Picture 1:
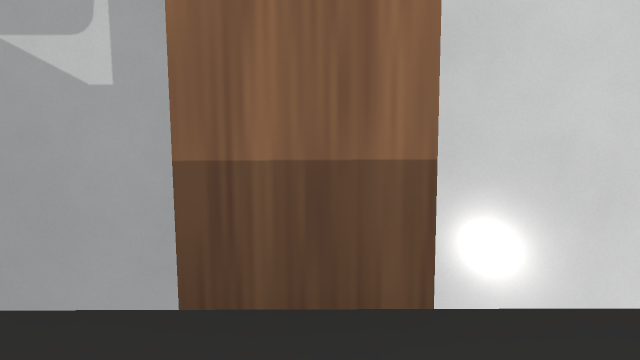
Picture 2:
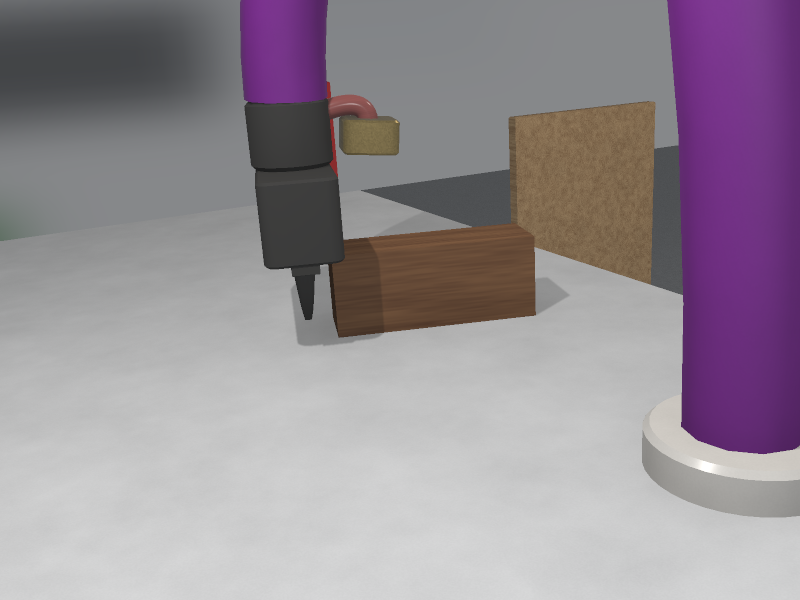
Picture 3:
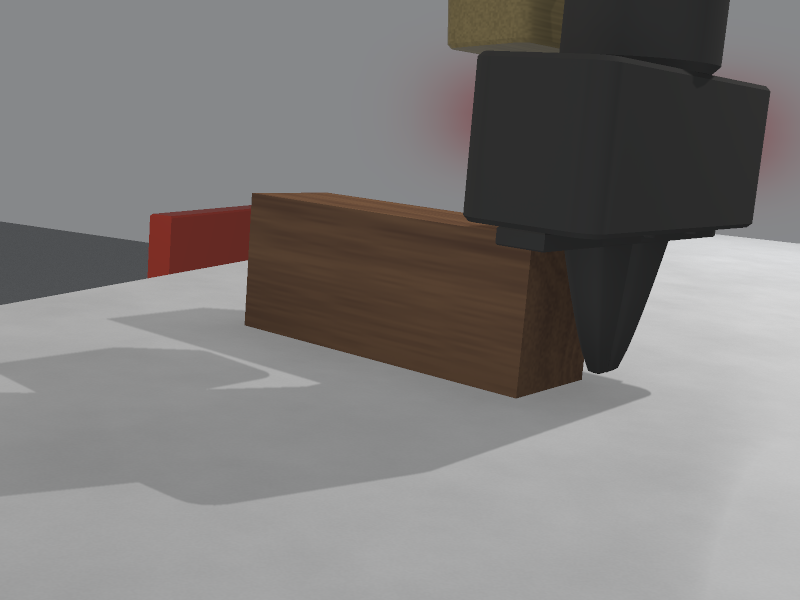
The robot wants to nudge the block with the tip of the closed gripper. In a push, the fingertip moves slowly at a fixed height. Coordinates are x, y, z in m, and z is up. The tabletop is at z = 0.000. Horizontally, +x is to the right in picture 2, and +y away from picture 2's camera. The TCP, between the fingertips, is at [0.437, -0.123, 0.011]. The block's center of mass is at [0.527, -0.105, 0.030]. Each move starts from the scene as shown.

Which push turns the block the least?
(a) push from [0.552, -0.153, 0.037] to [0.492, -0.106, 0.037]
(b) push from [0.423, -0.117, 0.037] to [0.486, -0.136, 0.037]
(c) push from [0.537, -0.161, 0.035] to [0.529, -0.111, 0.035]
(c)
